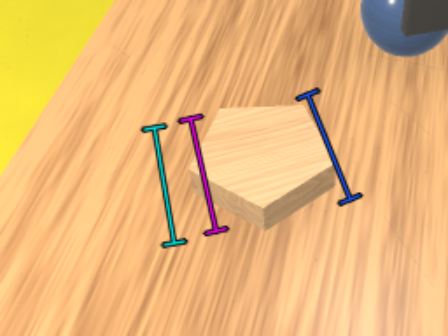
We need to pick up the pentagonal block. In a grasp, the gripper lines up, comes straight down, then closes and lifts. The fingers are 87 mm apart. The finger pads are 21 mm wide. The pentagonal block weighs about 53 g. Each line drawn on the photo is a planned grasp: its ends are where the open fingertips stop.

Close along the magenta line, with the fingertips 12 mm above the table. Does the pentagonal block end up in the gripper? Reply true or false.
false
